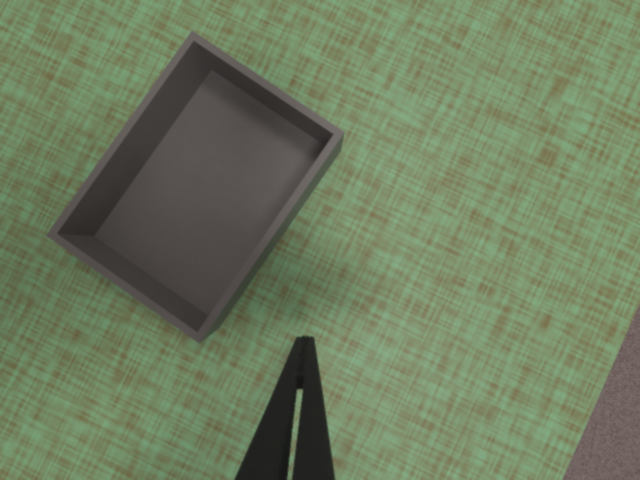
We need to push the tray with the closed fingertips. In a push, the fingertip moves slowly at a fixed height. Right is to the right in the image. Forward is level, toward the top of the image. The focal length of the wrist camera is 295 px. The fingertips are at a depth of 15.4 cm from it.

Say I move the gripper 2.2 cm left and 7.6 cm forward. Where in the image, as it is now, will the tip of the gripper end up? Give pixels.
(264, 195)

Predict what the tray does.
It slides, and turns counterclockwise by about 15° (seen from above).

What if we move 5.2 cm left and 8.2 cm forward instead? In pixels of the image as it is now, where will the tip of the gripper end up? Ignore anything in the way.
(207, 184)

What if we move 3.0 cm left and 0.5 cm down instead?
(250, 338)
